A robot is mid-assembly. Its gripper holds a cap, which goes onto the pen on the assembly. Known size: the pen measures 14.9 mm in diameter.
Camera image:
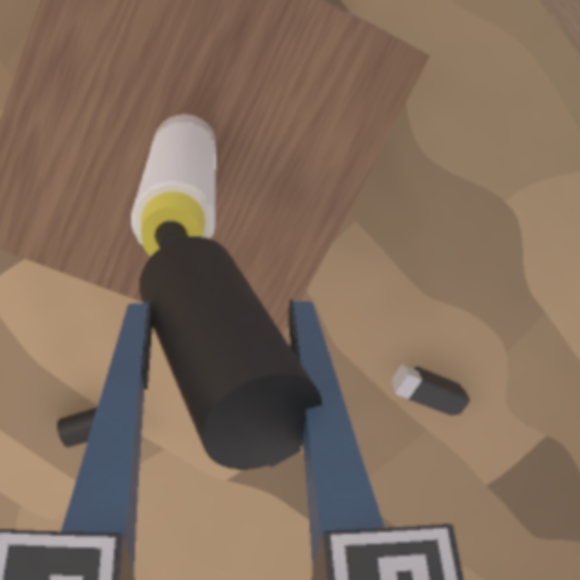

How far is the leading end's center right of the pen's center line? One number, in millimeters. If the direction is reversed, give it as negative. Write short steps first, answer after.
Leading end at (187, 279), pen at (169, 246)
Gap along the axis ≈ 17.1 mm
Pushed straight on, it lands at (190, 242)
Its miss has a component of 19.9 px right
Scale that way ≈ 4.74 px/mm
Offset = 19.9 / 4.74 = 4.2 mm
Final answer: 4.2

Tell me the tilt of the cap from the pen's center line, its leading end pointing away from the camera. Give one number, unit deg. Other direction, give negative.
-4

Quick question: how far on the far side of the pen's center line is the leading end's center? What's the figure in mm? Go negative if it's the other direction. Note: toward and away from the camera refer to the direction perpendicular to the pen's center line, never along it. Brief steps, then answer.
Leading end at (187, 279), pen at (169, 246)
Gap along the axis ≈ 17.1 mm
Pushed straight on, it lands at (190, 242)
Its miss has a component of 5.6 px toward the camera
Scale that way ≈ 4.33 px/mm
Offset = 5.6 / 4.33 = 1.3 mm
Final answer: -1.3

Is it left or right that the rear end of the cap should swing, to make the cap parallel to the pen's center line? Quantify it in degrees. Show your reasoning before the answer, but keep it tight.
Leading end at (187, 279)
30 mm back along its center line: (239, 378)
If it were straight, that would be at (180, 367)
The difference has a component of 60.8 px right
At about 6.47 px/mm, that's 60.8 / 6.47 = 9.4 mm
Its rear end leans asin(9.4 / 30) = 18° that way, so its leading end points left
Final answer: left, 18°

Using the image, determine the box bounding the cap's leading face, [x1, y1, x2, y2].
[138, 235, 233, 320]

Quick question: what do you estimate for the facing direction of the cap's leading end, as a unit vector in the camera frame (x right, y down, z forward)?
[-0.31, -0.55, 0.78]
